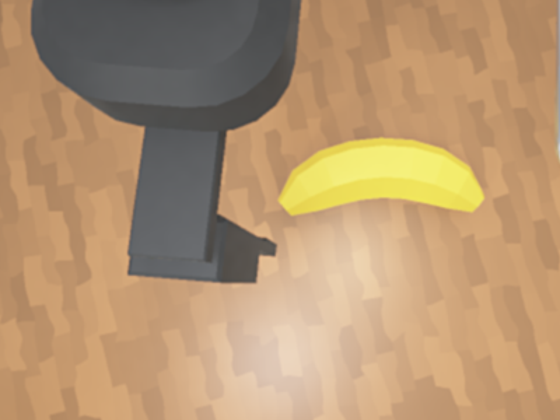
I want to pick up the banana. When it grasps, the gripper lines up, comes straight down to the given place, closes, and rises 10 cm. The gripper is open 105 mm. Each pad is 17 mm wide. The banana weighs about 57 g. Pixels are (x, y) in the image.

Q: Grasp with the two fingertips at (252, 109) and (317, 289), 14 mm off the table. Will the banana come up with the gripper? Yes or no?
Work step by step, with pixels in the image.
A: Way in: clear.
The fingers overlap it by 6 mm from their tips.
They meet a corner or a slope.
That's too steep for friction to hold.
Answer: No
